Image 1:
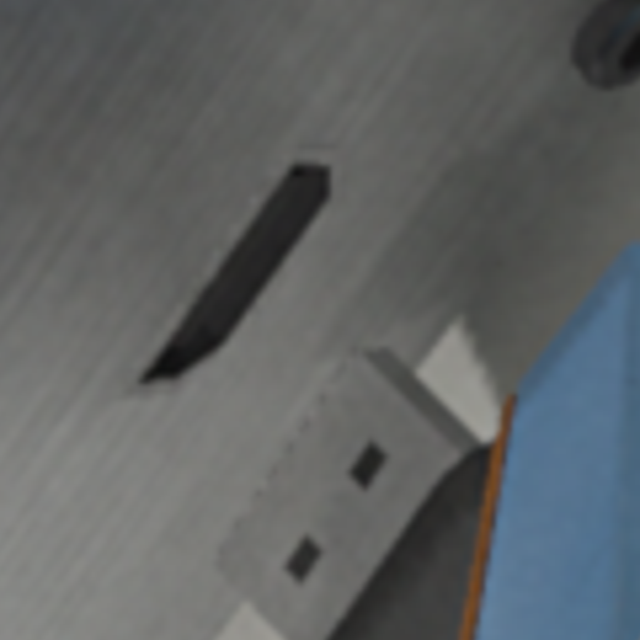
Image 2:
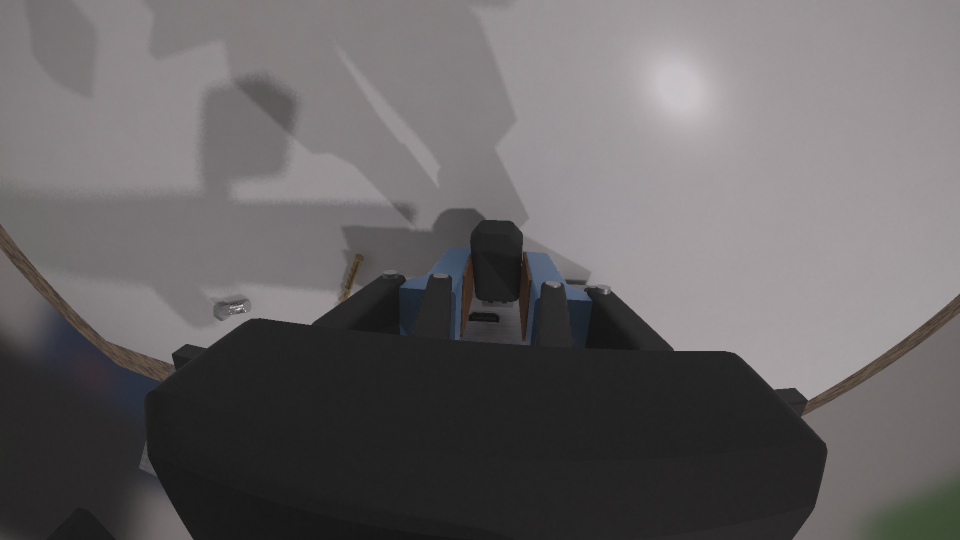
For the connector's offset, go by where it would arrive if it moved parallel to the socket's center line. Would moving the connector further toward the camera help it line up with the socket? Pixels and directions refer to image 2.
Yes
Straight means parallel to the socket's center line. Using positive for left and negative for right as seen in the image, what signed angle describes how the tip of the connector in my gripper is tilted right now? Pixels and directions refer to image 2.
-3°
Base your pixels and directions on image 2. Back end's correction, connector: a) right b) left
a
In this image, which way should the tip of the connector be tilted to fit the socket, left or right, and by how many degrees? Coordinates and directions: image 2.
Left, 3 degrees
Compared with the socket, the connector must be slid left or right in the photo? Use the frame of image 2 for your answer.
Left
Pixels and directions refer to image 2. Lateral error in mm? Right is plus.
6.1 mm
